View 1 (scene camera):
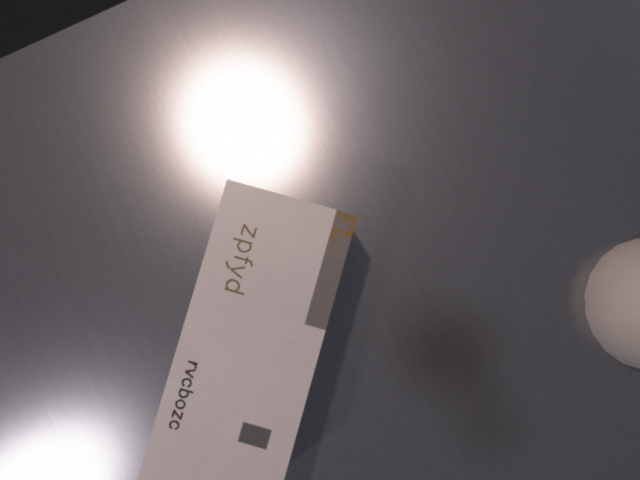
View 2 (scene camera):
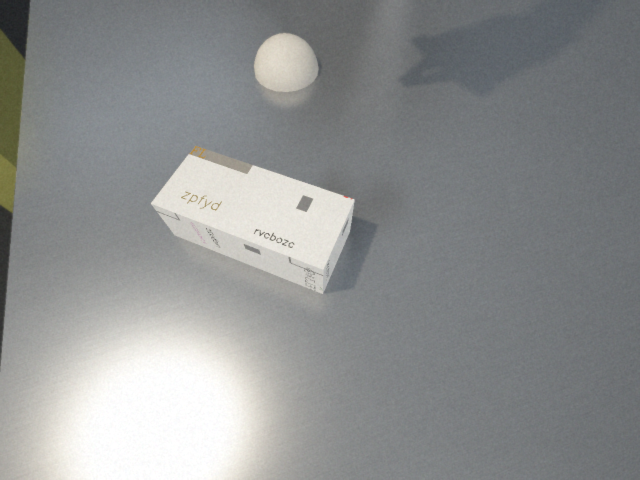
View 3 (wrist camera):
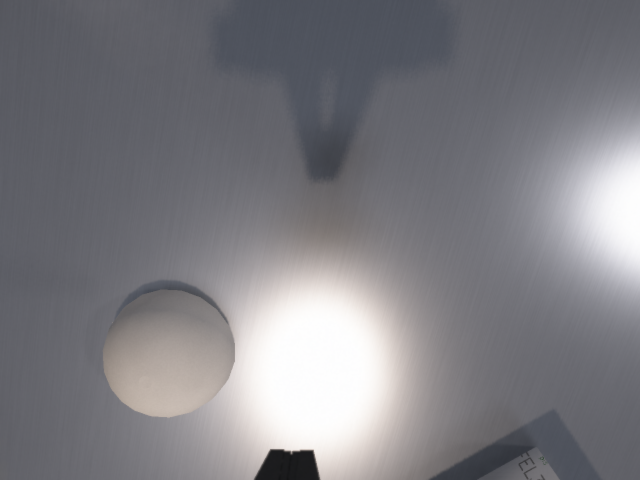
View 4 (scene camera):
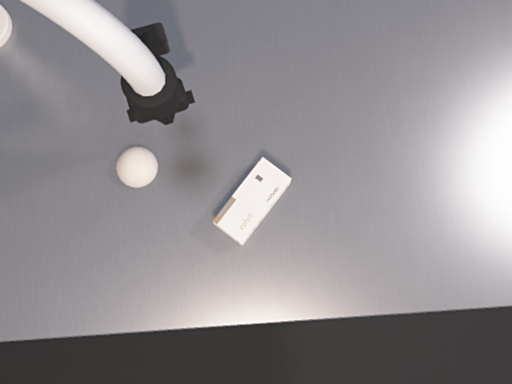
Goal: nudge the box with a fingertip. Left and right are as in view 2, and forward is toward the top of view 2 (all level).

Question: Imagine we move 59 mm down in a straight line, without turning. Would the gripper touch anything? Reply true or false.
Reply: false
